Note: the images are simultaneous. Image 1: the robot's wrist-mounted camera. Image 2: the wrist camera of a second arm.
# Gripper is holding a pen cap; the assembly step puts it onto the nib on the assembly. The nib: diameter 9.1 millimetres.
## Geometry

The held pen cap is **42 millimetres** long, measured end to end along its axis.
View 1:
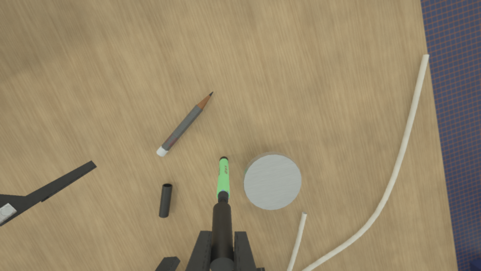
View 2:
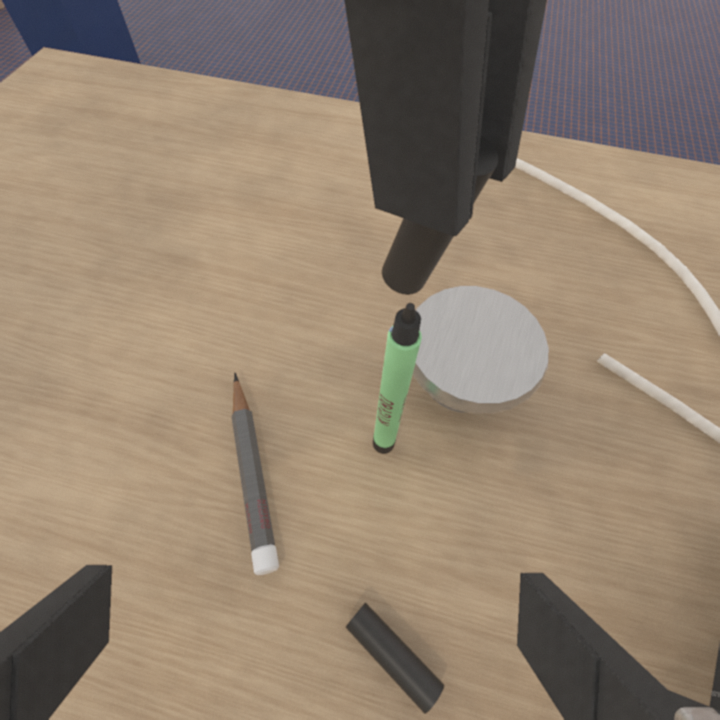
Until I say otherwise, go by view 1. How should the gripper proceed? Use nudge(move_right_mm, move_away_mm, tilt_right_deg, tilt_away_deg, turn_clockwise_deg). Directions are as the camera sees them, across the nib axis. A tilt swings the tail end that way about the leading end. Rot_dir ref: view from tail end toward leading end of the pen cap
nudge(0.7, 3.6, -1, -12, 0)
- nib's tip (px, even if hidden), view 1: x=223, y=205
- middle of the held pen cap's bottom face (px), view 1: x=222, y=208
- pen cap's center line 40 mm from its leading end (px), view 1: x=222, y=261
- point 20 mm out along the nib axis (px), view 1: x=222, y=220
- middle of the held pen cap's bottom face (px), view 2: x=403, y=275
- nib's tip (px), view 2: x=410, y=306
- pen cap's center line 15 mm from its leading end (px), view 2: x=421, y=241
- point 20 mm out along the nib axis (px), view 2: x=419, y=259
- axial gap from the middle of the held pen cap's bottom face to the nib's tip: 1.2 cm
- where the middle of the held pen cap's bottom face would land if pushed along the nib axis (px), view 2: x=399, y=302
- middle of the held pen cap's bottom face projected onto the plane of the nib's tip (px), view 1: x=222, y=200
